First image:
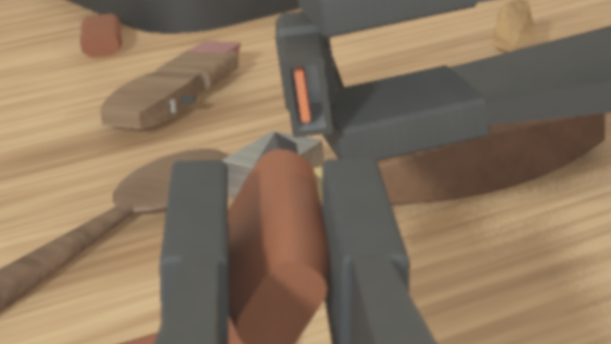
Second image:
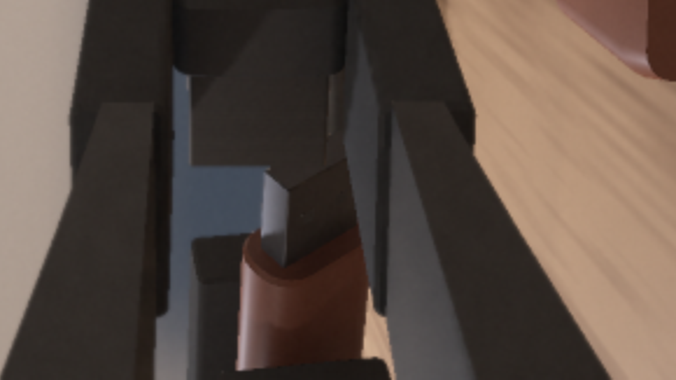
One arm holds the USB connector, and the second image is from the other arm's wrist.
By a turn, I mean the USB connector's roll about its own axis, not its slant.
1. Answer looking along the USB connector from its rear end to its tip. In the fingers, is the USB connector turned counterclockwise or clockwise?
clockwise
